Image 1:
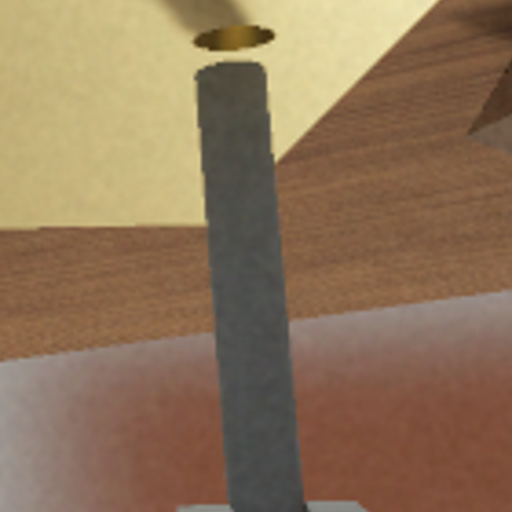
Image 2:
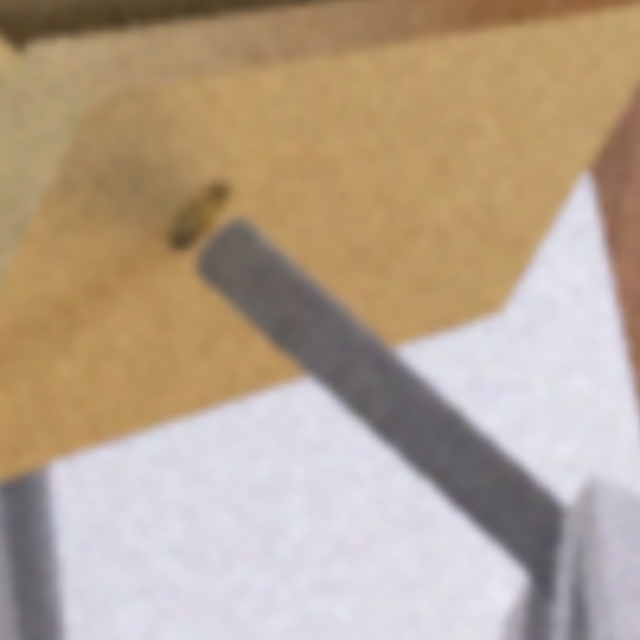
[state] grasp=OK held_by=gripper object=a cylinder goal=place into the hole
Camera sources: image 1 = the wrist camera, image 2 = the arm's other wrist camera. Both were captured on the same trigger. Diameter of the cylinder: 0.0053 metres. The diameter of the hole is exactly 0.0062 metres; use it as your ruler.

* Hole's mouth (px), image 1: (234, 38)
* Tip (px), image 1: (230, 73)
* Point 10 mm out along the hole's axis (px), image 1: (242, 166)
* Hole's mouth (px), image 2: (198, 217)
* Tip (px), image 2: (222, 247)
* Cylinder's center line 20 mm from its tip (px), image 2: (418, 423)
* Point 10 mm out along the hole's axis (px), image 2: (301, 301)
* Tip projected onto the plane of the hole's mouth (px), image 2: (193, 224)
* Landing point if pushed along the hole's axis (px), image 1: (227, 37)
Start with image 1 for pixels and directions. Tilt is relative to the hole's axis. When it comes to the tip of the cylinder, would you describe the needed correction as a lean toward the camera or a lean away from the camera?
Toward
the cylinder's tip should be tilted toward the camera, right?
yes
